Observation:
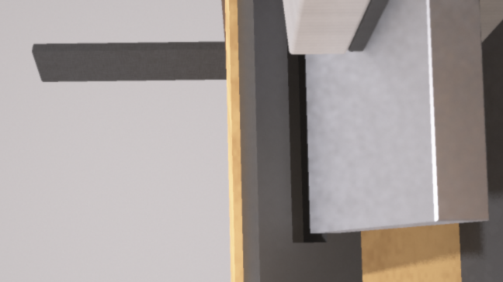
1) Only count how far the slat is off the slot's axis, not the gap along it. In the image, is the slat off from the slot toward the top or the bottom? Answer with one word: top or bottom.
top

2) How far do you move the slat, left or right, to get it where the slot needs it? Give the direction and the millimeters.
1 mm left

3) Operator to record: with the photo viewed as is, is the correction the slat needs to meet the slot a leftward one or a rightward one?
Leftward

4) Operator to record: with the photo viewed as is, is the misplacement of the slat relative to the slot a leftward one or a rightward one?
Rightward
